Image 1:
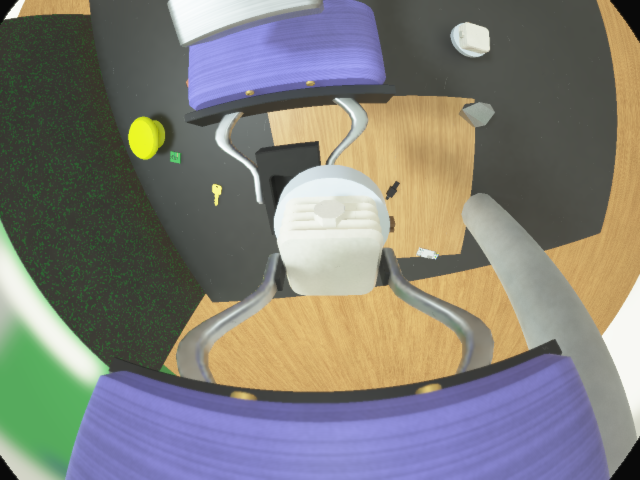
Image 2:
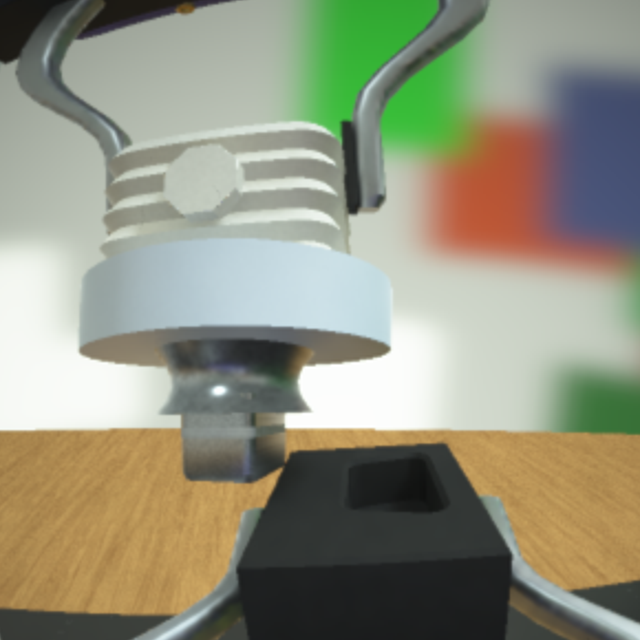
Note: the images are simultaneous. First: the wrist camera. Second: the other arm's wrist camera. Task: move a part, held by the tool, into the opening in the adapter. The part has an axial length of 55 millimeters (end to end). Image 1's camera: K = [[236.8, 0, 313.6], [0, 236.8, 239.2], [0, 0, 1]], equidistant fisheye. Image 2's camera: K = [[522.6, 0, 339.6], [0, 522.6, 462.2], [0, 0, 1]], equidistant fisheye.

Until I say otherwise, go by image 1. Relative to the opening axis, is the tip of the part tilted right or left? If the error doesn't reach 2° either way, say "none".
none
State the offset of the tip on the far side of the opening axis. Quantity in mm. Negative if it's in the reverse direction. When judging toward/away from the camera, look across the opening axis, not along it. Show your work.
Image 1: tip at [332, 193], opening at [287, 200]
Image 2: tip at [237, 472], opening at [390, 479]
Let g be the gap along the axis, d the offset away from image 1's camera, and s the offset to the right in image 1
s ≈ 25.4 mm
In image 1 it looks -11.5 mm out along the axis: 0.43 g + 0.89 d - 0.19 s = -11.5
In image 2 it looks 2.1 mm out along the axis: 0.95 g + 0.31 d + 0.06 s = 2.1
Solving: g = 3.6 mm, d = -9.3 mm
Final answer: -9.3
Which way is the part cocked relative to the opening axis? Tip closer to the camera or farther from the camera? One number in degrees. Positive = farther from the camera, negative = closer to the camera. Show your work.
If it were straight, the part would be seen about 22° from end-on
It's seen about 34° from end-on
Its tail end leans 34 - 22 = 12° farther from the camera, so its tip points closer to the camera
Final answer: -12
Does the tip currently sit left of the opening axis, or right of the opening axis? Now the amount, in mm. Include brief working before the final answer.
Tip at [332, 193], opening at [287, 200]
Gap along the axis ≈ 3.8 mm
Pushed straight in, it lands at [331, 190]
Its miss has a component of 43.2 px right
Scale that way ≈ 1.7 px/mm
Offset = 43.2 / 1.7 = 25.4 mm
Final answer: 25.4 mm right
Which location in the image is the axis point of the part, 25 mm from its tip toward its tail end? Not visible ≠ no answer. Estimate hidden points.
[332, 221]
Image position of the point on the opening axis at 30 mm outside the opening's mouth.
[279, 225]
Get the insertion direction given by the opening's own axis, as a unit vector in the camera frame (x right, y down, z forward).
[0.03, -0.55, 0.83]
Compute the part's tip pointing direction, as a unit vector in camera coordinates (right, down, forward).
[0.06, -0.71, 0.70]
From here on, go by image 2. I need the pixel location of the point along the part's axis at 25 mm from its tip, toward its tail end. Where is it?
[236, 331]
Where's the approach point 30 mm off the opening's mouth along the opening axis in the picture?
[381, 310]
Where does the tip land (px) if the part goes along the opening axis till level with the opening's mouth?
[240, 493]
